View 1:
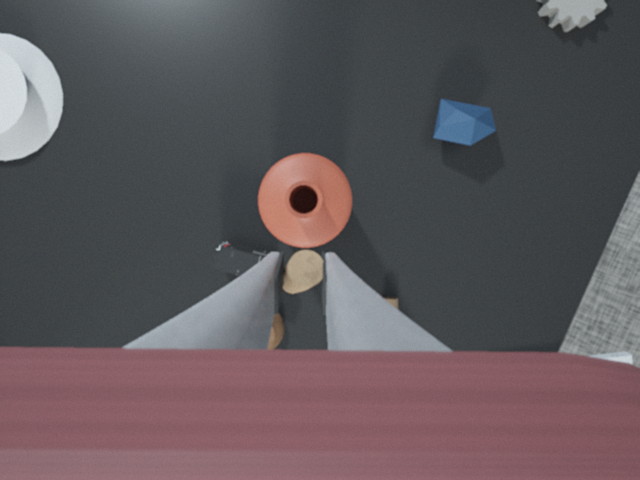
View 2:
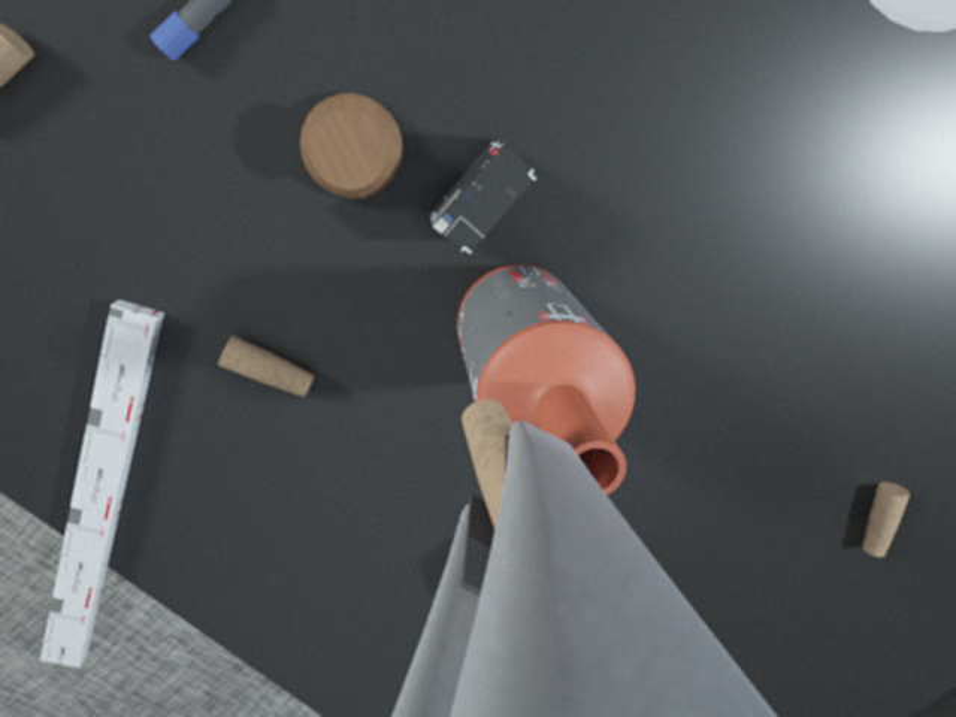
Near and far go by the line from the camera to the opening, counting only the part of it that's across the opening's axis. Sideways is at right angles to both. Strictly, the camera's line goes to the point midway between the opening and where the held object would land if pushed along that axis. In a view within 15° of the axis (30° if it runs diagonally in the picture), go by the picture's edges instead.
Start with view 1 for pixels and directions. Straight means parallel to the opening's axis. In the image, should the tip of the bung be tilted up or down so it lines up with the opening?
up
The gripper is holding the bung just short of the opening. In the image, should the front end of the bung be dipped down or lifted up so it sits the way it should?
up
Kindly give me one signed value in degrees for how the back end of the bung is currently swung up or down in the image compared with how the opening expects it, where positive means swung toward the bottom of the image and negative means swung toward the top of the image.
-17°
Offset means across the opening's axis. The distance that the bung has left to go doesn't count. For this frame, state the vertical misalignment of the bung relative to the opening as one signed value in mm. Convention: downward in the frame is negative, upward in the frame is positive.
-37 mm
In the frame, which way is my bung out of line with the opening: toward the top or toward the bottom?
bottom
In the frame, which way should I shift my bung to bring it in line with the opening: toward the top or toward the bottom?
top
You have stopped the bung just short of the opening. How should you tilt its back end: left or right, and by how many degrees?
Left, 10°
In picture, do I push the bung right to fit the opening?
Yes
